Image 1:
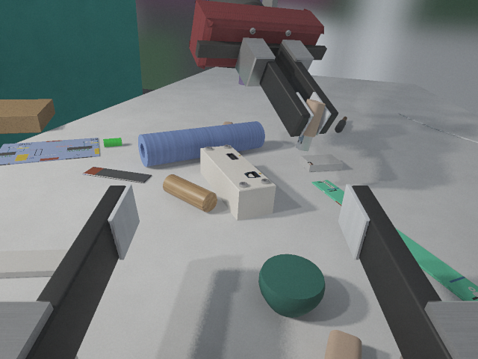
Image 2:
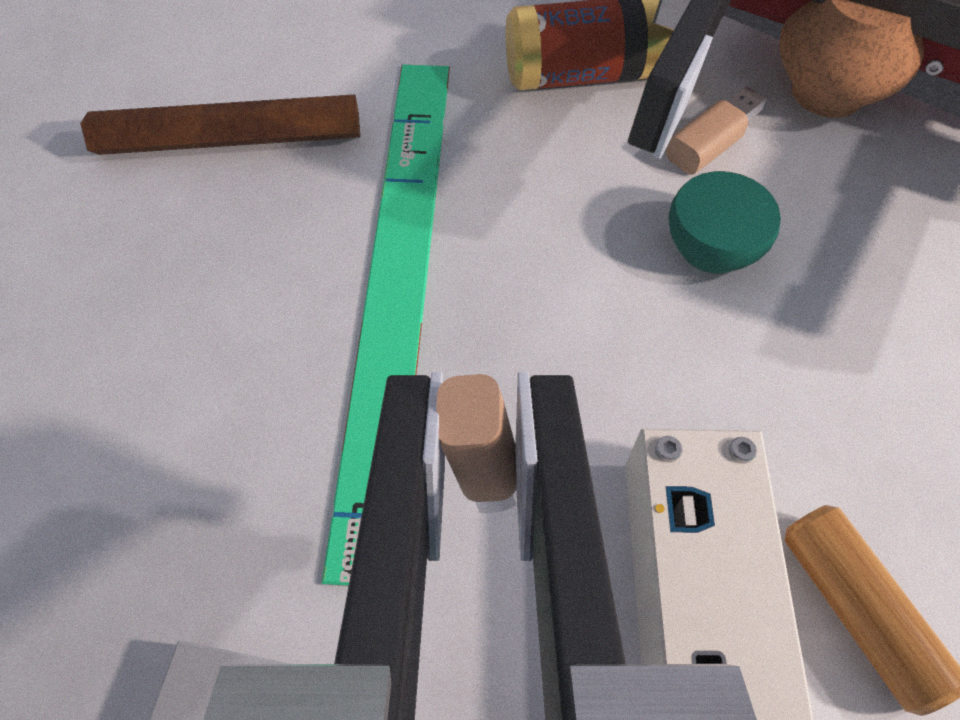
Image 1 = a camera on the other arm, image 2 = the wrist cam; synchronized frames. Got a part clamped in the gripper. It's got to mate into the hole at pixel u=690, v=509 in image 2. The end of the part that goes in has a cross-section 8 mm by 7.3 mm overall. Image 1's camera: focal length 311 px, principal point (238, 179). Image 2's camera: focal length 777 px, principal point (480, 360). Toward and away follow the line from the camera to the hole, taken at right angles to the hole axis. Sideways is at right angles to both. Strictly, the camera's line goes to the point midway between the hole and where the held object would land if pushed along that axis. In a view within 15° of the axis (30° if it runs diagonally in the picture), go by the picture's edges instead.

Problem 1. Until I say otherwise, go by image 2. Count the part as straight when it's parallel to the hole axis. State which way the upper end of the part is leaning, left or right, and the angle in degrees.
Left, 9 degrees
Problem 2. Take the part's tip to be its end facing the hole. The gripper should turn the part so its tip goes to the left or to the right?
So the tip goes to the left.
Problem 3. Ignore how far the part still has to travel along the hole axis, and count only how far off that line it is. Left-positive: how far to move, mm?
-38 mm
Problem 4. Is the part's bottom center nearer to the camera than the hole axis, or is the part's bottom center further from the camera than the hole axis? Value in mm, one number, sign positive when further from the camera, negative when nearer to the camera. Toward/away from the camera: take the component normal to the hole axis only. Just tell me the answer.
-19
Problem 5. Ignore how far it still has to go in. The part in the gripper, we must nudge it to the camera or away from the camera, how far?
Away from the camera, 19 mm.
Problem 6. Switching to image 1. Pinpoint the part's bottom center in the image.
(301, 149)
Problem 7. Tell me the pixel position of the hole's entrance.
(251, 174)
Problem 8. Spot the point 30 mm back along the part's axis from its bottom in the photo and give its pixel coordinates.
(313, 110)
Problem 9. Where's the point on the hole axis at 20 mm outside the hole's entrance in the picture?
(254, 148)
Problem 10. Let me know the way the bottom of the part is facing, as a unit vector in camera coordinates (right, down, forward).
[-0.21, 0.89, 0.40]
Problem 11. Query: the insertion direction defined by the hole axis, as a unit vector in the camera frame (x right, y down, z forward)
[-0.06, 0.90, 0.44]
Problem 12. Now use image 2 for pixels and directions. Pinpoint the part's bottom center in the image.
(498, 493)
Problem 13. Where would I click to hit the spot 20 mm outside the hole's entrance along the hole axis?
(714, 475)
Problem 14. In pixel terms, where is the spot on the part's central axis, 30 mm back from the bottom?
(474, 426)
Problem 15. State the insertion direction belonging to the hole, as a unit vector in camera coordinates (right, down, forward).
[0.00, 0.50, 0.87]
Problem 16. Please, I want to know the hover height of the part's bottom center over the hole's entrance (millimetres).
15 mm
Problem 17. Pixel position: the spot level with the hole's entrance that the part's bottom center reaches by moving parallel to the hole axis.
(496, 516)
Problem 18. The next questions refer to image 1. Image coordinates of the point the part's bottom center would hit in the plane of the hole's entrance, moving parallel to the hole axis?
(298, 166)
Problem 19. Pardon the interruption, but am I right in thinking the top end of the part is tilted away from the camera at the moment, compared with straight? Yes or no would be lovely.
Yes
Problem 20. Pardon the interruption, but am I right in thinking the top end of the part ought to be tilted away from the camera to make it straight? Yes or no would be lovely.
No
